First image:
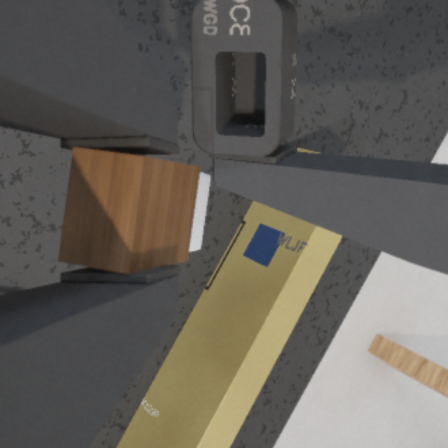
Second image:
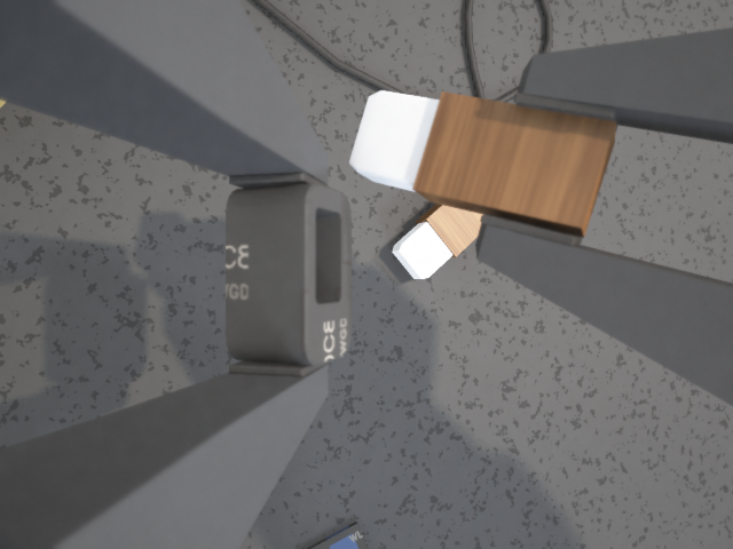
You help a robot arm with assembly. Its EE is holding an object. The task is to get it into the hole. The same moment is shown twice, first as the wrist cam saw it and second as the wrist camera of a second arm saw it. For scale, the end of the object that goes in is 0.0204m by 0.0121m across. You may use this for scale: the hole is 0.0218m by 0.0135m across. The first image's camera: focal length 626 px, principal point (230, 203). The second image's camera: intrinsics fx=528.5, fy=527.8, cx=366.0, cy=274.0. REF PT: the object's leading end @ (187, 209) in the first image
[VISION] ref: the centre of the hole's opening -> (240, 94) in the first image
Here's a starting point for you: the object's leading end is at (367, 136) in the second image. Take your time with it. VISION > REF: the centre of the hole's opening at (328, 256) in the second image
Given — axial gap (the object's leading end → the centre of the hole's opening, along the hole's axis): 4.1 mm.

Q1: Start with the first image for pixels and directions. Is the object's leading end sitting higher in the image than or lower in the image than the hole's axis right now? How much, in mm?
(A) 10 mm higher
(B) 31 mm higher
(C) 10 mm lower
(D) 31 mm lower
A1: D

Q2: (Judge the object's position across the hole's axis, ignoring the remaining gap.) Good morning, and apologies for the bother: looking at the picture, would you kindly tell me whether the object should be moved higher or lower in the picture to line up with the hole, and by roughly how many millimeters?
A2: Higher, by 31 mm

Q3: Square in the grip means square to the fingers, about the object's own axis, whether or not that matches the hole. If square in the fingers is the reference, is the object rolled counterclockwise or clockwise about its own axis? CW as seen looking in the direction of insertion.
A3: clockwise

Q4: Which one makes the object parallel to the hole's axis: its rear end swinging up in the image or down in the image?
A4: down

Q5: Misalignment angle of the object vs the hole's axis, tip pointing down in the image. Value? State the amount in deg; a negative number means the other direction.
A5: 17

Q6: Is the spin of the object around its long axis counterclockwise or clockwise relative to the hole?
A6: clockwise

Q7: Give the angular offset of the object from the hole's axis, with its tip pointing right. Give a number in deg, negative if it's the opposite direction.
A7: -3

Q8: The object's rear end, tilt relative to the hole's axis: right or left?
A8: right
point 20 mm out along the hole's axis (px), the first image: (217, 104)
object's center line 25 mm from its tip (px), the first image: (156, 209)
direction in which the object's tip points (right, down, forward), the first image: [0.22, 0.01, 0.98]
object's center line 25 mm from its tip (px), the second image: (459, 154)
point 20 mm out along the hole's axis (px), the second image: (411, 255)
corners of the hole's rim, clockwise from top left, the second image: (315, 206), (341, 213), (341, 301), (315, 304)
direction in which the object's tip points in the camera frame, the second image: [-0.87, -0.29, 0.41]
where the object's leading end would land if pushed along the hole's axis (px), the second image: (352, 137)
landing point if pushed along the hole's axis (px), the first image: (192, 205)
